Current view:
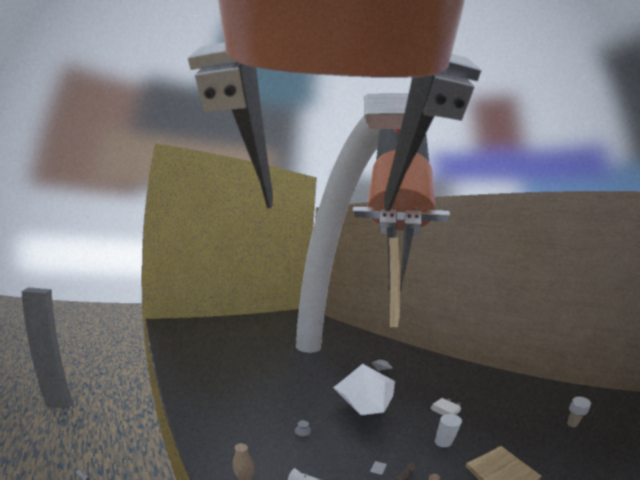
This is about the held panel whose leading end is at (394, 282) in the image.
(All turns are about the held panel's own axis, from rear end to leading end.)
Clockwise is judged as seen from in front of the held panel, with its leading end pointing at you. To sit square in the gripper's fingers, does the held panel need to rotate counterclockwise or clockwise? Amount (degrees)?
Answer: 5.7° clockwise

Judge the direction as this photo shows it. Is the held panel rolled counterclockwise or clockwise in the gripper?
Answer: Counterclockwise

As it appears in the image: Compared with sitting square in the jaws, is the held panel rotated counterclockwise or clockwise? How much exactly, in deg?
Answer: 5.7° counterclockwise

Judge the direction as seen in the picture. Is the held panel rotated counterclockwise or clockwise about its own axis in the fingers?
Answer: Counterclockwise
